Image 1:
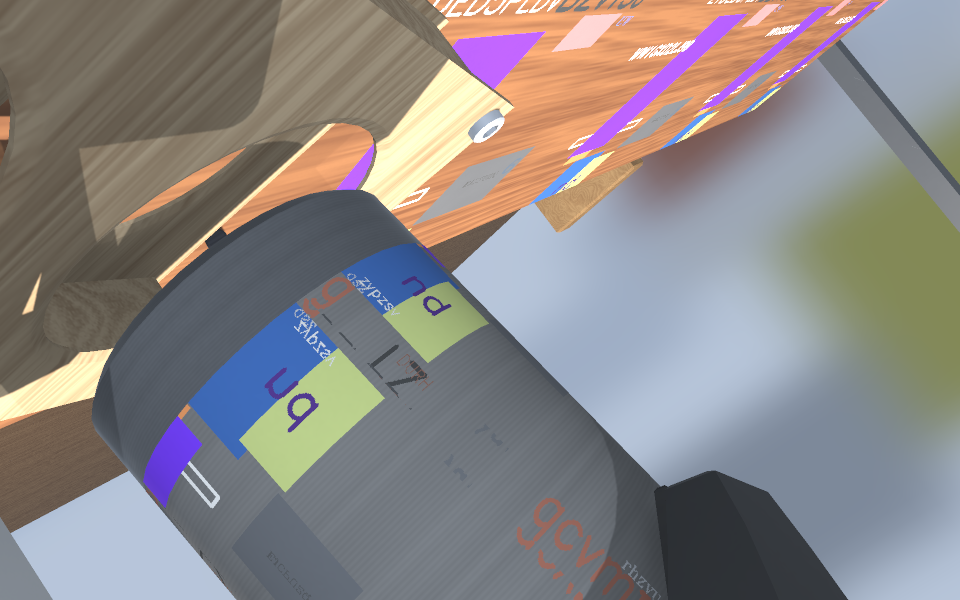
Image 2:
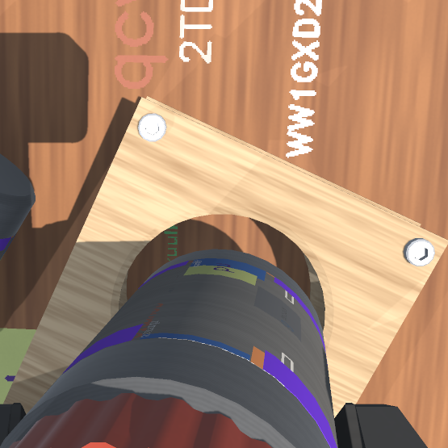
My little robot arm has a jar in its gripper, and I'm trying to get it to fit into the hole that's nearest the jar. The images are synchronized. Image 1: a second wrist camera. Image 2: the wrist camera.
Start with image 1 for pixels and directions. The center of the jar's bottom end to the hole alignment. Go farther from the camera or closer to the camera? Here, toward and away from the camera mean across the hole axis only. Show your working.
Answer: Image 1: leading end at (243, 308), hole at (228, 248)
Image 2: leading end at (221, 344), hole at (220, 315)
Let g be the gap along the axis, d the offset away from image 1's camera, and s the offset to the right in image 1
s ≈ -3.2 mm
In image 1 it looks 8.0 mm out along the axis: 0.95 g + 0.32 d = 8.0
In image 2 it looks -0.7 mm across the axis (right is positive): 0.87 d - 0.5 s = -0.7
Solving: g = 9.3 mm, d = -2.6 mm
Answer: Farther
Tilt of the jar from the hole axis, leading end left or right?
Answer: Left
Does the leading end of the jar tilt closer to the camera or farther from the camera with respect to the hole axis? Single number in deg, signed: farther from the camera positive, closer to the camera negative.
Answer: 6
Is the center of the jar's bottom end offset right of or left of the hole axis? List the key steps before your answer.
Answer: Leading end at (243, 308), hole at (228, 248)
Gap along the axis ≈ 9.3 mm
Pushed straight in, it lands at (206, 255)
Its miss has a component of 23.0 px left
Scale that way ≈ 7.21 px/mm
Offset = 23.0 / 7.21 = 3.2 mm
Answer: Left
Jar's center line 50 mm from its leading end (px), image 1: (491, 582)
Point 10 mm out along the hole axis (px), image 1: (267, 303)
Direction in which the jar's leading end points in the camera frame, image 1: [-0.69, -0.70, 0.17]
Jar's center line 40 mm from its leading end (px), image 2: (197, 419)
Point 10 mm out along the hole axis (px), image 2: (222, 329)
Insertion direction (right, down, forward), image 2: [0.07, -0.18, 0.98]
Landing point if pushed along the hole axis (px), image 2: (220, 331)
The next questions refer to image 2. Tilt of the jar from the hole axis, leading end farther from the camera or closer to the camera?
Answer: Farther
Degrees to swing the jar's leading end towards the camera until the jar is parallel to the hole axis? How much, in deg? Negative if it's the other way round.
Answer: 3
